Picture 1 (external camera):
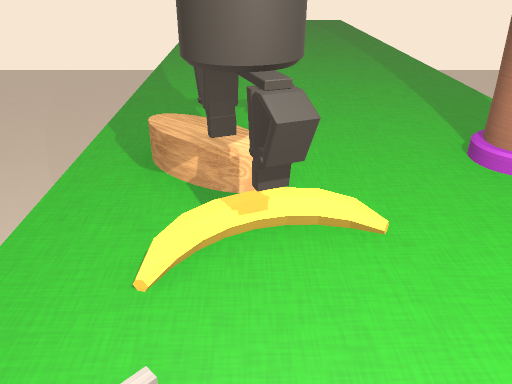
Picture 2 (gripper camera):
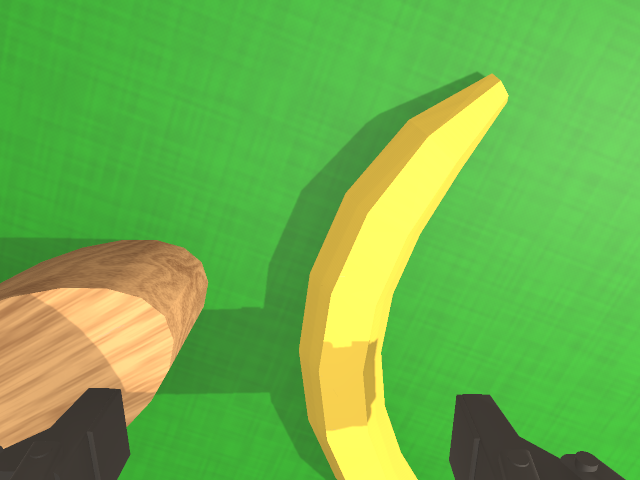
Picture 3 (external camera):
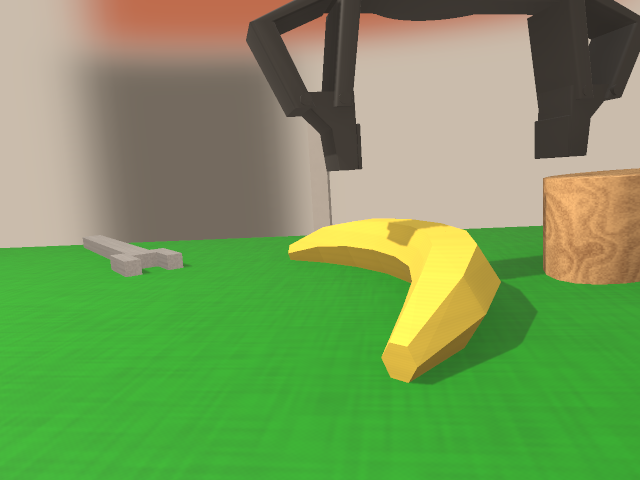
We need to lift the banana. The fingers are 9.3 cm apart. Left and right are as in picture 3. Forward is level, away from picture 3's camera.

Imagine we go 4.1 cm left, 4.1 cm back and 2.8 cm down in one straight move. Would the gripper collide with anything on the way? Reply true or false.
true
